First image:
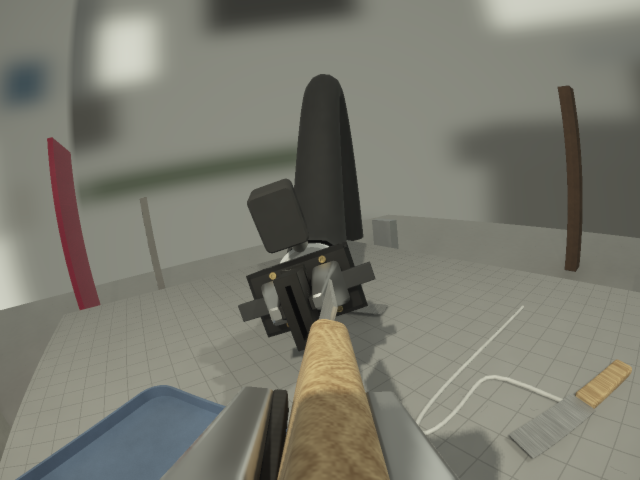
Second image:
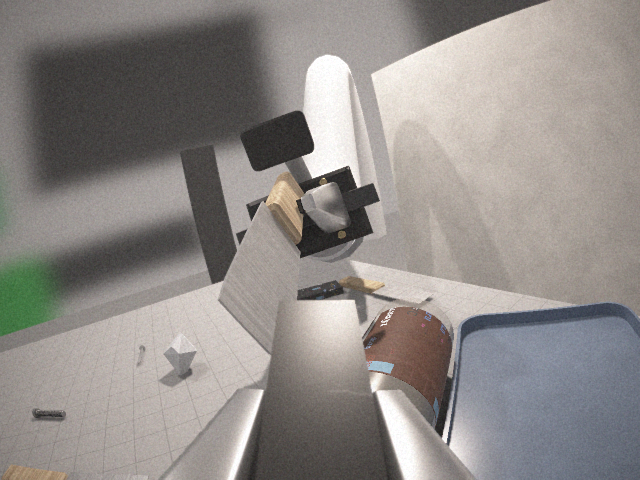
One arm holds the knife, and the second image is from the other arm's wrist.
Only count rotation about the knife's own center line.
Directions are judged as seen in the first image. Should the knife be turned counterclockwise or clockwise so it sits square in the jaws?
counterclockwise
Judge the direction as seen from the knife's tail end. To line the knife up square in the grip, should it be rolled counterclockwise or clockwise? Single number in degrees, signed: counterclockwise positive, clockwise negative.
12
